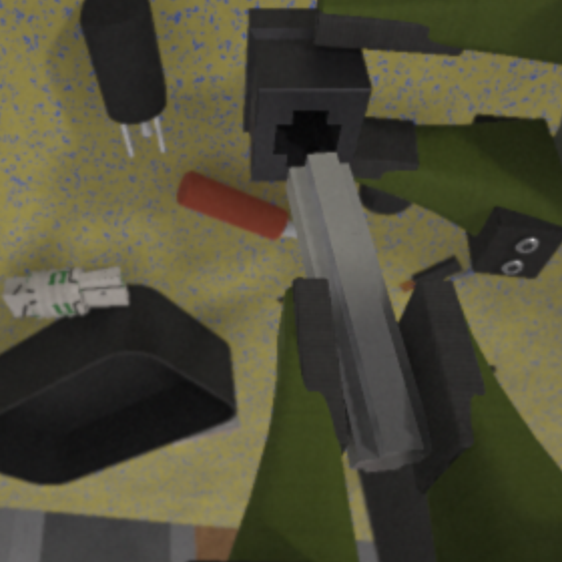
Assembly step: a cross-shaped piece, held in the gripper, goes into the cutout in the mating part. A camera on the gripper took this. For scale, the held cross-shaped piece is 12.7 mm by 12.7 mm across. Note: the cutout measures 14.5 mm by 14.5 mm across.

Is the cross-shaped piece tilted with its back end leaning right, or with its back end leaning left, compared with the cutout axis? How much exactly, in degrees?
Right, 5.6°
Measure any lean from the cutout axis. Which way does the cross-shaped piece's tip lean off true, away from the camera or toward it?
Toward
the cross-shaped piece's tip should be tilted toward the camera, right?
no
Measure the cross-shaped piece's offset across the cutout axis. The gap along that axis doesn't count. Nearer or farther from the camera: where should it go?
nearer
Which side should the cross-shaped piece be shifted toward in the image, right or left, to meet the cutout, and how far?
Left, 1.1 mm
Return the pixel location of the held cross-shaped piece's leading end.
(316, 175)
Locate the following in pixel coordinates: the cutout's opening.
(306, 139)
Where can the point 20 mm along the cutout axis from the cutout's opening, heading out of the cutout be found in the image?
(313, 198)
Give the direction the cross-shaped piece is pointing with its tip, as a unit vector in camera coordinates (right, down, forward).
[-0.10, -0.89, 0.44]
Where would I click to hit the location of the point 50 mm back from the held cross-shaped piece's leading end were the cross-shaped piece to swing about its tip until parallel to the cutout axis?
(342, 371)
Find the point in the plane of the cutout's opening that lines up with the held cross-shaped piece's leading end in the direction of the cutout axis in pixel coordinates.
(312, 143)
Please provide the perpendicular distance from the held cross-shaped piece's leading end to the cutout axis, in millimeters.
1.7 mm
